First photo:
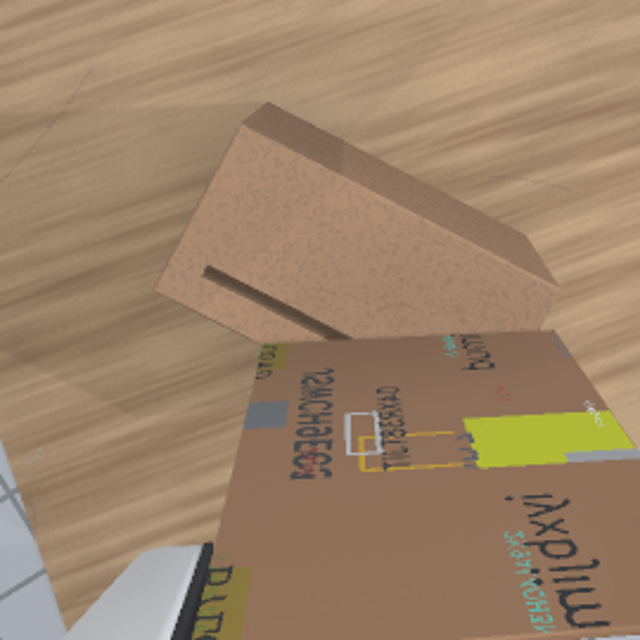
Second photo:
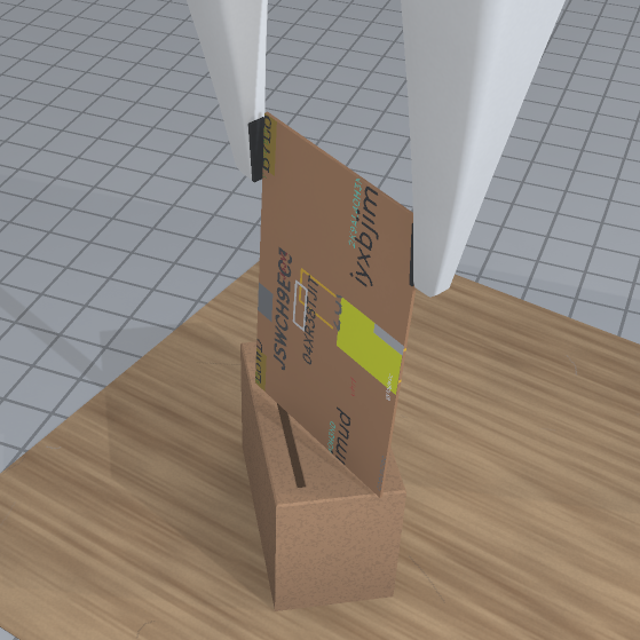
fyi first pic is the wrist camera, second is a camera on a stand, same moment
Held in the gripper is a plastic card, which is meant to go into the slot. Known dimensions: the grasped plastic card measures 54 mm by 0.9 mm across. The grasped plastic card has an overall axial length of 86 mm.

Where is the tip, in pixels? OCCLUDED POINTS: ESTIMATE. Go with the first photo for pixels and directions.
[410, 338]

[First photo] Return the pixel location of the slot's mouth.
[337, 338]

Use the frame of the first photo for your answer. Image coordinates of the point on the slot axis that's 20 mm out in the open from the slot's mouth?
[331, 379]

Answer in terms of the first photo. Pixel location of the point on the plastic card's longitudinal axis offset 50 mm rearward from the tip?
[439, 465]

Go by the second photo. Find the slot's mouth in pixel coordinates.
[284, 416]

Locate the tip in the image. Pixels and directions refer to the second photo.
[315, 437]

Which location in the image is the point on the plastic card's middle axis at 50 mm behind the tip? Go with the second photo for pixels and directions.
[329, 293]

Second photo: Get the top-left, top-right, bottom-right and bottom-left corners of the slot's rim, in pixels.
[265, 354], [273, 354], [305, 486], [297, 487]

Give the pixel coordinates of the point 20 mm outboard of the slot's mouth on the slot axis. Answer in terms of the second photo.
[285, 362]

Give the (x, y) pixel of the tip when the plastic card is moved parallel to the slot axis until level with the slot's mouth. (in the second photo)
[315, 443]

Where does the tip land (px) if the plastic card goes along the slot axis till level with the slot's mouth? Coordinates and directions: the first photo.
[410, 334]

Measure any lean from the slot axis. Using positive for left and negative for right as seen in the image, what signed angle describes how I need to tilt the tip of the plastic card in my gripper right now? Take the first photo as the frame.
-2°

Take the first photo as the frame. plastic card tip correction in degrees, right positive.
2

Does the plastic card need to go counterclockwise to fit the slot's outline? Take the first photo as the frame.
No

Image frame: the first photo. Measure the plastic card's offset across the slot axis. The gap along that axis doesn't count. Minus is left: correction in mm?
-13.7 mm

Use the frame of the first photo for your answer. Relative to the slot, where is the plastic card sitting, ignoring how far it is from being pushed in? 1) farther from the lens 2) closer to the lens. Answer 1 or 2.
2
